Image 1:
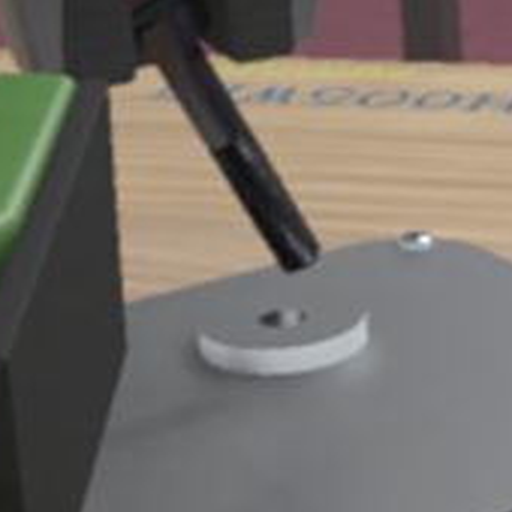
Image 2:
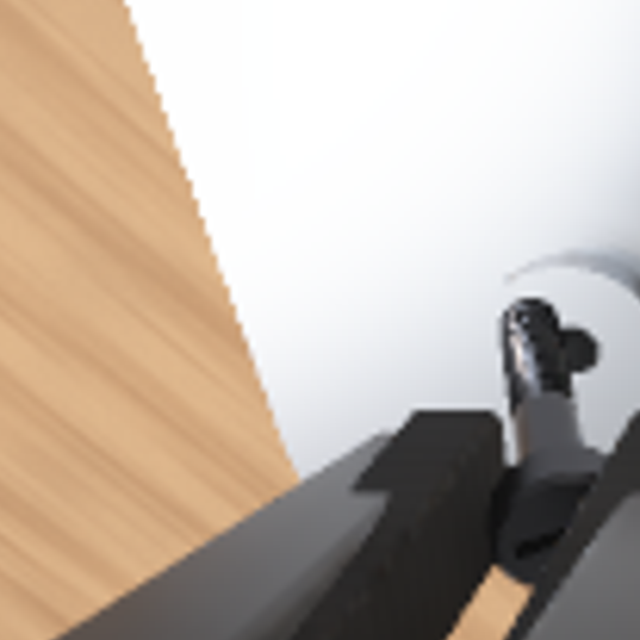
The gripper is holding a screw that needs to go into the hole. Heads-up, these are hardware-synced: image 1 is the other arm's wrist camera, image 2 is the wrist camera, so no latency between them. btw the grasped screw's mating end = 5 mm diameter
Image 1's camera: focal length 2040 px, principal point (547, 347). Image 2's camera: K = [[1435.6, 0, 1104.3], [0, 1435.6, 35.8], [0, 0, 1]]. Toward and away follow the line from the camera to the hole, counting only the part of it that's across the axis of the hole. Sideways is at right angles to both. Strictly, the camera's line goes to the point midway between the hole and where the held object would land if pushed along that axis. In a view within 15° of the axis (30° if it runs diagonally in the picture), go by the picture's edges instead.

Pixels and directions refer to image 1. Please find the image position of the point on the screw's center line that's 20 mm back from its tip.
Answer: (207, 103)
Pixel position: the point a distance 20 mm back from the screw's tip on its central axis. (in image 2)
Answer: (549, 444)
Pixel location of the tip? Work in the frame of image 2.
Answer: (529, 321)
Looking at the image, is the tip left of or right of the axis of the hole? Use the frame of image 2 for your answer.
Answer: left
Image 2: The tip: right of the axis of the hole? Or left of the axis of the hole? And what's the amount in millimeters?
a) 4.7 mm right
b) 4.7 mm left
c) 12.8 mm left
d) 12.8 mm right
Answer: b
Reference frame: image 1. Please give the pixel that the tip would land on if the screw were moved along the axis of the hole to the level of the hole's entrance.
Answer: (310, 345)
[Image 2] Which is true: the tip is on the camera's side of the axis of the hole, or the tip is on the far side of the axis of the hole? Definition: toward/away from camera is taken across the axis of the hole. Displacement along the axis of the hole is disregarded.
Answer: camera's side
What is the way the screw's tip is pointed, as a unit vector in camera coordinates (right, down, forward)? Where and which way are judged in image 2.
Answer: [-0.42, -0.30, 0.86]
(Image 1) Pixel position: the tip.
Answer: (302, 260)
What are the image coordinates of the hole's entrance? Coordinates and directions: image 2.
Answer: (573, 349)
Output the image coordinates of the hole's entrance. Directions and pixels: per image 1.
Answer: (281, 318)
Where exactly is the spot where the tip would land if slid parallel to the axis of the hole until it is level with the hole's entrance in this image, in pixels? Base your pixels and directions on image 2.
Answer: (566, 267)
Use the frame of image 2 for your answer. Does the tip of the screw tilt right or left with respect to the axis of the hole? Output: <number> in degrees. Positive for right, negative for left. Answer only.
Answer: -19.6
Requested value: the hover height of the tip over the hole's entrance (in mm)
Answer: 9.5
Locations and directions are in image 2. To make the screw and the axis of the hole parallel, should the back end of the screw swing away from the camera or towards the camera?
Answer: away
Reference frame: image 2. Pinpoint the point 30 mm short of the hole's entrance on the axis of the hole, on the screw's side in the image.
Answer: (437, 564)
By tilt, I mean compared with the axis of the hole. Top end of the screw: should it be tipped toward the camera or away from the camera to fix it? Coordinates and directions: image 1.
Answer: away
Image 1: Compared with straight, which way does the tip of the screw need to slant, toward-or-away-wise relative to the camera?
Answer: Toward the camera
